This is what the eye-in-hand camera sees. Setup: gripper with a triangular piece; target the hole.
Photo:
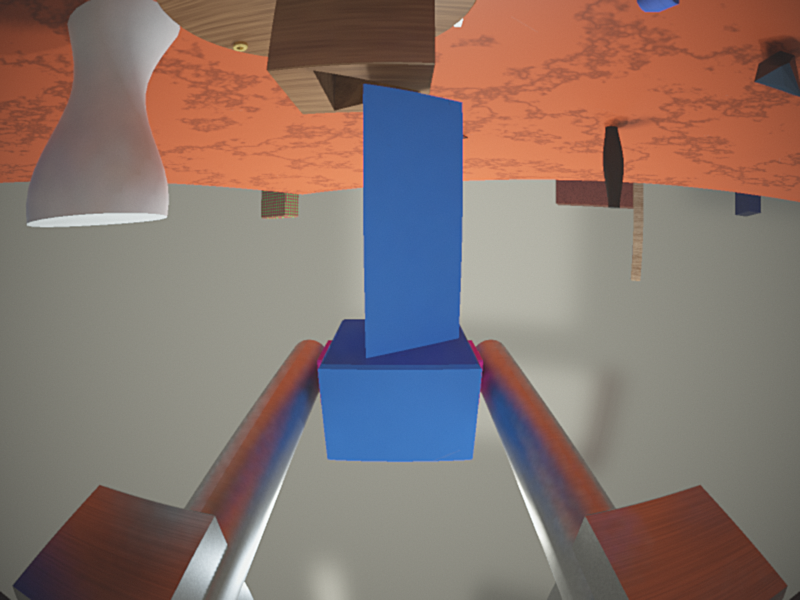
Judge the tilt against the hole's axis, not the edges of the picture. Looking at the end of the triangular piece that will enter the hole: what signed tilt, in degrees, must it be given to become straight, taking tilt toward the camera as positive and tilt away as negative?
-5°
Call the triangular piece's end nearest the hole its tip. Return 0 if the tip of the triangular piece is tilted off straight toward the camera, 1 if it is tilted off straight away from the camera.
0
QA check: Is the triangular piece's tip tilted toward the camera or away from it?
The tip is tilted 5° toward the camera.
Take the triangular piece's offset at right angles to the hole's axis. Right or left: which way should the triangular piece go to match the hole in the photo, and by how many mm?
Left, 13 mm
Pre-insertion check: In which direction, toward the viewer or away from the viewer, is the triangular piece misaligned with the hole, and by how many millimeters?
Toward the viewer, 6 mm
